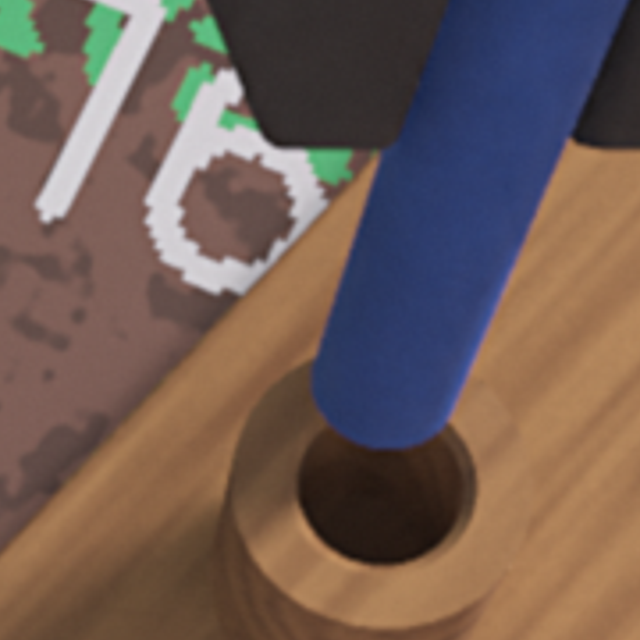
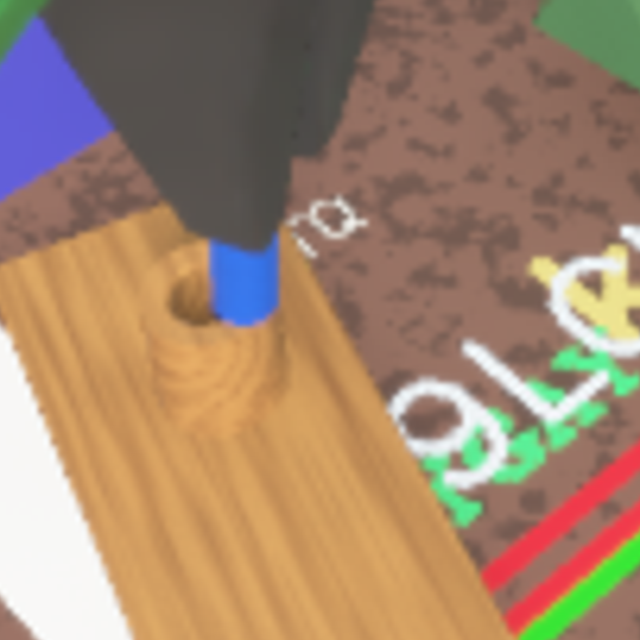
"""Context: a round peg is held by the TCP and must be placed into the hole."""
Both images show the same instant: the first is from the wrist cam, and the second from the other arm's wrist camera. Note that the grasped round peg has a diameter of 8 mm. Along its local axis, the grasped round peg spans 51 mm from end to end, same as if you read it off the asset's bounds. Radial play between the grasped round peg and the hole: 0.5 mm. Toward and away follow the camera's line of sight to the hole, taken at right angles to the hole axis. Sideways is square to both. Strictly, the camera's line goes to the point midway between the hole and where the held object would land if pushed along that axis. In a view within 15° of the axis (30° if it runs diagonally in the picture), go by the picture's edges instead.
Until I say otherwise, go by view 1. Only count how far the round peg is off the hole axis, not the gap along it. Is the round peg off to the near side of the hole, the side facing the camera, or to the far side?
far

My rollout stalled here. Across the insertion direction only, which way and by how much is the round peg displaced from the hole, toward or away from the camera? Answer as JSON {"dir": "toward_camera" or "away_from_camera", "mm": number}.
{"dir": "away_from_camera", "mm": 5}

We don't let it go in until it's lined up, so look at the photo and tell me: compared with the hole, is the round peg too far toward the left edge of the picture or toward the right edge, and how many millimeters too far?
Toward the left edge, 2 mm

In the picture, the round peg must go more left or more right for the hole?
More right

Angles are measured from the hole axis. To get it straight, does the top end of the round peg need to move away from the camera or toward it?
Toward
